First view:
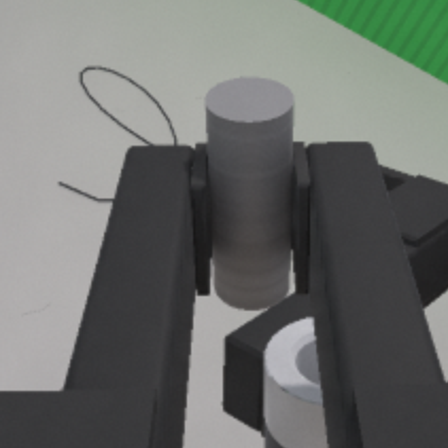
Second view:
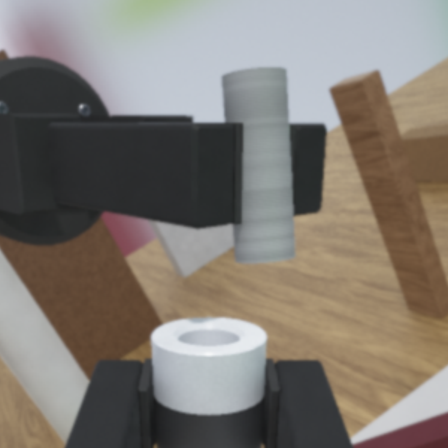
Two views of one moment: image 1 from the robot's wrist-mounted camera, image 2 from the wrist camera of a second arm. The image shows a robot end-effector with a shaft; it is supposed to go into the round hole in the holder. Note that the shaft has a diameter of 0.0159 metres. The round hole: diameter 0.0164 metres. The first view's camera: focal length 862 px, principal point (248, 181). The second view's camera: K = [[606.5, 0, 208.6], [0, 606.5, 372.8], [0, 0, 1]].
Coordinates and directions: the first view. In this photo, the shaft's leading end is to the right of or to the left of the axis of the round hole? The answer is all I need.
Left

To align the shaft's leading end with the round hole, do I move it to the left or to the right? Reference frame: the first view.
Right

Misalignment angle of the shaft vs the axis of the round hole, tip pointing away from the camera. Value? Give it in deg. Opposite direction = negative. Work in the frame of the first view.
7.5

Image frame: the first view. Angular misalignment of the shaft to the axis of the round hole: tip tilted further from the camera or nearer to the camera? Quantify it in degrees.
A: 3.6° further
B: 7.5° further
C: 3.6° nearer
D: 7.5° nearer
B

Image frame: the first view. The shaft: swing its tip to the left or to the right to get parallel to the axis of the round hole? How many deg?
0.7° right
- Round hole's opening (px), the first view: (333, 357)
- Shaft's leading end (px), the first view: (251, 283)
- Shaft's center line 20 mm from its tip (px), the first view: (250, 208)
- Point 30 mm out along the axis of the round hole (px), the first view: (337, 239)
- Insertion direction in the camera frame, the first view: [0.02, 0.88, 0.47]
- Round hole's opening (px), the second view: (209, 334)
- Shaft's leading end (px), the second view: (265, 259)
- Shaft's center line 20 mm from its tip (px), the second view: (260, 180)
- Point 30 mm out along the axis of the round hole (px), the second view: (209, 216)
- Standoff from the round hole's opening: 0.0178 m
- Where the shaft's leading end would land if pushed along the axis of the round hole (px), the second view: (262, 323)
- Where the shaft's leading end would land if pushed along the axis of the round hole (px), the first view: (253, 350)
